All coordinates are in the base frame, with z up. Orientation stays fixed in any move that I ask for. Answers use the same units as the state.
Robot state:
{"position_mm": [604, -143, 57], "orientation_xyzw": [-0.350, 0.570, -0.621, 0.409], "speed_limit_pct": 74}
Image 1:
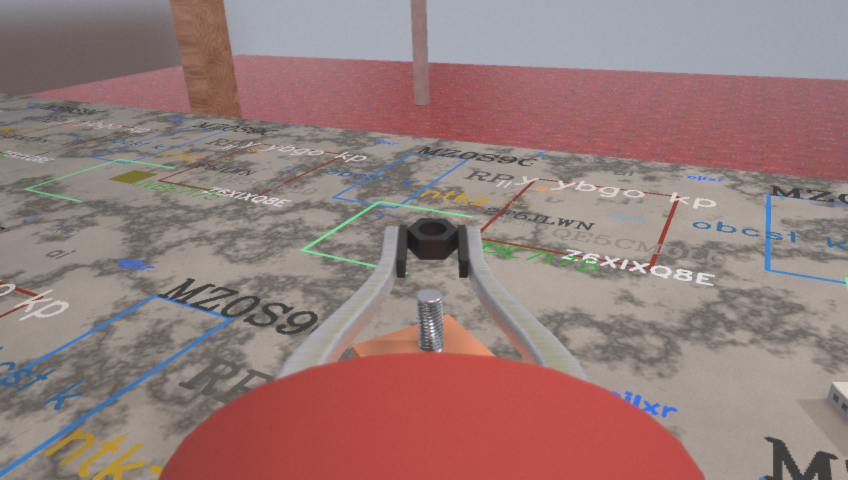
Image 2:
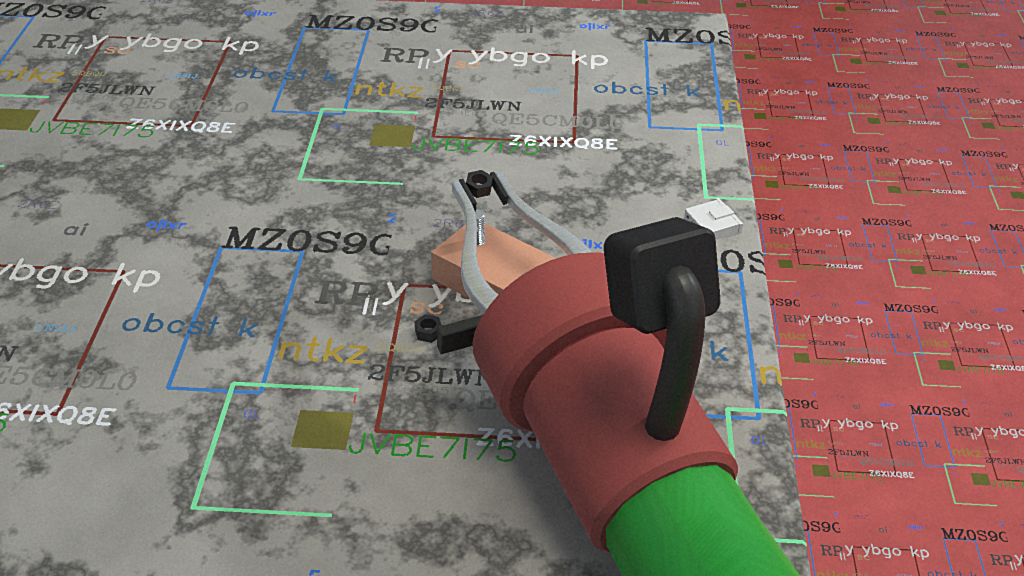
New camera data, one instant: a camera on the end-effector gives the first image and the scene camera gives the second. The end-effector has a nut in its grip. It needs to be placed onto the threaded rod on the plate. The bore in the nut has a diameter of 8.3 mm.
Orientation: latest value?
[-0.350, 0.570, -0.621, 0.409]
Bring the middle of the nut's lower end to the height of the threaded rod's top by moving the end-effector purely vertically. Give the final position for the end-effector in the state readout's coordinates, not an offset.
[604, -143, 42]
